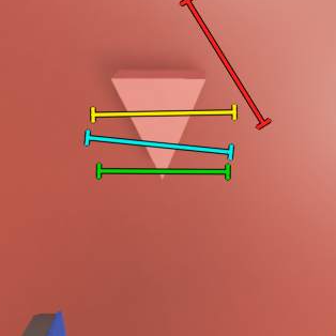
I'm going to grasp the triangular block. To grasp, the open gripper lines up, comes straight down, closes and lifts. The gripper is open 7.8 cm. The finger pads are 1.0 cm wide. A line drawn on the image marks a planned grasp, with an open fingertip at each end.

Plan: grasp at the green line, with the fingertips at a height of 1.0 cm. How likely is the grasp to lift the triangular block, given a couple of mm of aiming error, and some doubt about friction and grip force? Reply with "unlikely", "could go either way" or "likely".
likely
